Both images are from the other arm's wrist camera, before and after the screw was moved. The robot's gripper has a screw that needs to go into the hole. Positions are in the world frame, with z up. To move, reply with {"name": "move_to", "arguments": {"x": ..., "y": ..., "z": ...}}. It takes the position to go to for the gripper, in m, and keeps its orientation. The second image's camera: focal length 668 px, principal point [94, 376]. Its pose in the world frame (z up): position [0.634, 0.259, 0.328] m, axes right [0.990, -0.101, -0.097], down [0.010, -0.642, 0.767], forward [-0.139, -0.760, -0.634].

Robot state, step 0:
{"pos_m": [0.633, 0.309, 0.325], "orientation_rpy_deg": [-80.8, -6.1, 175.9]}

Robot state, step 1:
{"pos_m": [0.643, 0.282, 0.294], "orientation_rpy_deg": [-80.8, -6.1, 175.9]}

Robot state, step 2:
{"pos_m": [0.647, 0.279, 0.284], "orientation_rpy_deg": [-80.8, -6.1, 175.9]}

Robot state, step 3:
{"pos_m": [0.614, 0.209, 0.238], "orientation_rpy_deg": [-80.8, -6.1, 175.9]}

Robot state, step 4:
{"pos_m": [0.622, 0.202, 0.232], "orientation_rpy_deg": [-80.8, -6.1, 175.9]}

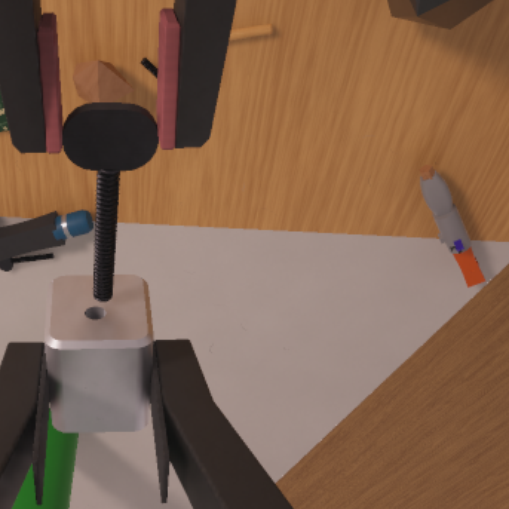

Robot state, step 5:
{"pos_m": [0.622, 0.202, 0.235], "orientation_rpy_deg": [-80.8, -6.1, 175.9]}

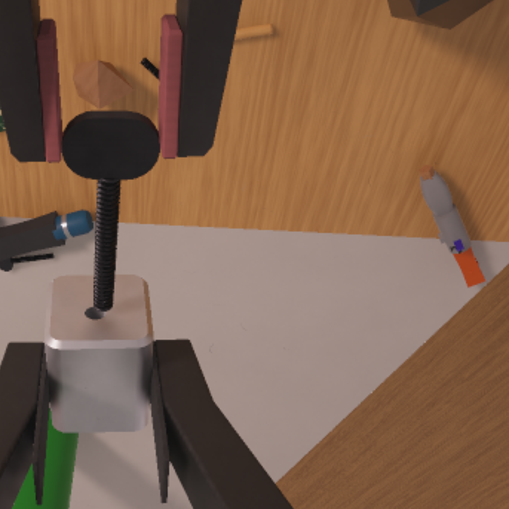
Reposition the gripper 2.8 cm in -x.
{"name": "move_to", "arguments": {"x": 0.594, "y": 0.202, "z": 0.235}}
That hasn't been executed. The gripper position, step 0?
[0.633, 0.309, 0.325]
